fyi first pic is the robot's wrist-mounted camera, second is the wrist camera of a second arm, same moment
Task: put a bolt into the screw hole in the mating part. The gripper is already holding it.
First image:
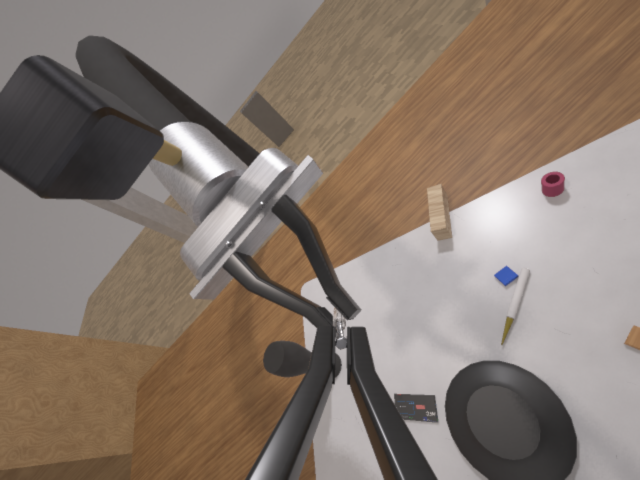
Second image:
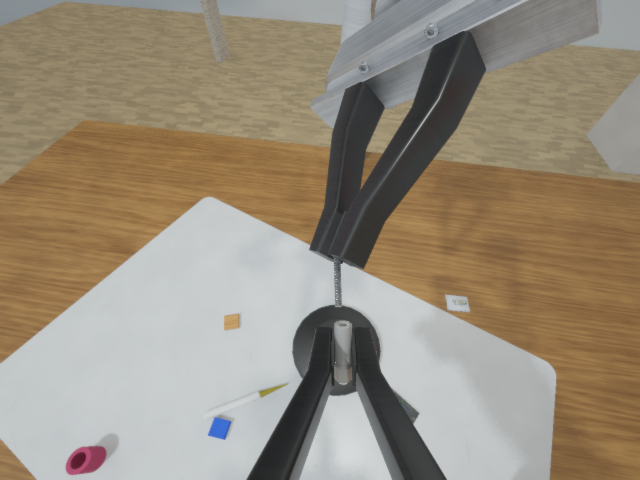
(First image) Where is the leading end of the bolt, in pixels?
(339,324)
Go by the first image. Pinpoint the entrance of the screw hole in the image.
(339,323)
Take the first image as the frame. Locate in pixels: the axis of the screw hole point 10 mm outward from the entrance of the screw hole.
(339,330)
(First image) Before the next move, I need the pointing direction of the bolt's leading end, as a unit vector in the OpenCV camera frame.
[0.00, -0.04, 1.00]
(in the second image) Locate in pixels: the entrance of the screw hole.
(343,323)
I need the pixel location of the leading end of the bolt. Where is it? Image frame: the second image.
(338,306)
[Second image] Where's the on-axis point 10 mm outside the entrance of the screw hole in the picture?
(343,300)
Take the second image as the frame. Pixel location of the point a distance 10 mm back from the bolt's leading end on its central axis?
(337,281)
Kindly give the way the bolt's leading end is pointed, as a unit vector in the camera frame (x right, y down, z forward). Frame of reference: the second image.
[0.04, 0.99, 0.14]
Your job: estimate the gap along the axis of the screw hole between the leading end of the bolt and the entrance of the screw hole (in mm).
8.2
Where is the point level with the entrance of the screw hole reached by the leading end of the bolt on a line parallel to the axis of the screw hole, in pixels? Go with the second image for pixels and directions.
(338,325)
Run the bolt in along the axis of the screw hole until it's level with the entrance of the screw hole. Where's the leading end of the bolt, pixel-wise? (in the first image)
(339,319)
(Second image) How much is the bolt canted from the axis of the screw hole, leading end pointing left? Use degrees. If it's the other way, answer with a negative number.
-2
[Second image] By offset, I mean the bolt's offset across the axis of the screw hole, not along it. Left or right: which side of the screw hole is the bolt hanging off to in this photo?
left
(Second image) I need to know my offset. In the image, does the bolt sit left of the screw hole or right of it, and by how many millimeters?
Left of it, 1.8 mm
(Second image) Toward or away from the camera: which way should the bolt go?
Away from the camera
